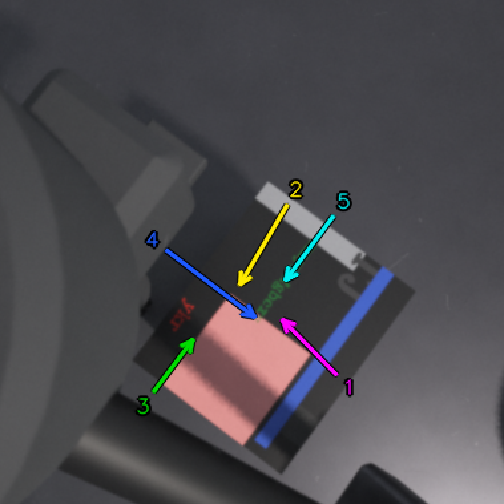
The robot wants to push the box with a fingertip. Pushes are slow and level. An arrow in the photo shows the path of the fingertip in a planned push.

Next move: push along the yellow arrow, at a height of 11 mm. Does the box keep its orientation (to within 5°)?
No
